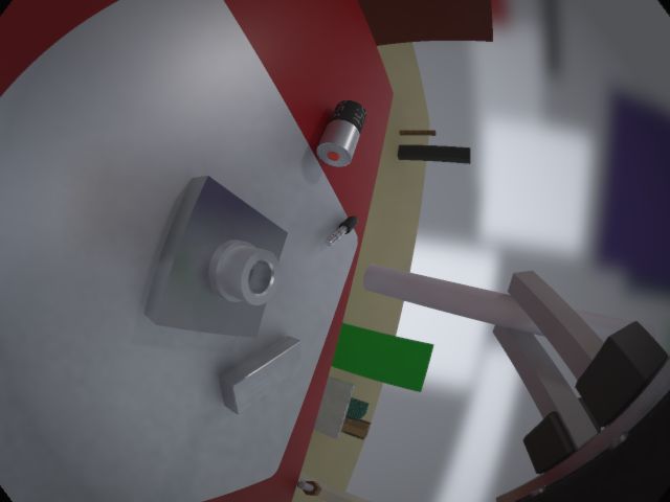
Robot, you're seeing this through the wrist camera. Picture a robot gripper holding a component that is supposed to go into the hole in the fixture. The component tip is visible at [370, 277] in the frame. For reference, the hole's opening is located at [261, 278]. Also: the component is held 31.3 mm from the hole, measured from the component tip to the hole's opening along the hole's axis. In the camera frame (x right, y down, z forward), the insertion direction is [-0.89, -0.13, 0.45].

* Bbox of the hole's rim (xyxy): [249, 261, 273, 294]
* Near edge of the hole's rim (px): [250, 276]
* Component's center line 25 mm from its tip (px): [419, 289]
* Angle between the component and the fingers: 52°
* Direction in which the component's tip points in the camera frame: [-0.79, -0.17, 0.59]
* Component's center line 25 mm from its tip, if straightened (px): [422, 286]
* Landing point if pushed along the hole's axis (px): [313, 266]
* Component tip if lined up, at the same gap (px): [330, 295]

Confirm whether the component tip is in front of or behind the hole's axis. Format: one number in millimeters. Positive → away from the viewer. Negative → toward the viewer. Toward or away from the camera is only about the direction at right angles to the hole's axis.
38

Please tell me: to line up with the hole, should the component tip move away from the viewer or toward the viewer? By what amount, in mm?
Toward, 38 mm

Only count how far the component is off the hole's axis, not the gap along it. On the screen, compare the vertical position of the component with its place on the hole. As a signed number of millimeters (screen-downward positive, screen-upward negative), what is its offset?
-10 mm

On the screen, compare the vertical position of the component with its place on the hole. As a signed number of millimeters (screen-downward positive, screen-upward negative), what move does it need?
+10 mm

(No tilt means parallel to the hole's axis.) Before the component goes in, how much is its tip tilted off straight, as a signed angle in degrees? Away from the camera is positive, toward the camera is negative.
+9°

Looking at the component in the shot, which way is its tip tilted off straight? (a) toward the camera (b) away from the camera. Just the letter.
b

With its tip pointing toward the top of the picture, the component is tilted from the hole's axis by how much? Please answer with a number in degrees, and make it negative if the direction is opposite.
4

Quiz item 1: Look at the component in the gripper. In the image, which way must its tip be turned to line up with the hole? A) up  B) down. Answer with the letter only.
B
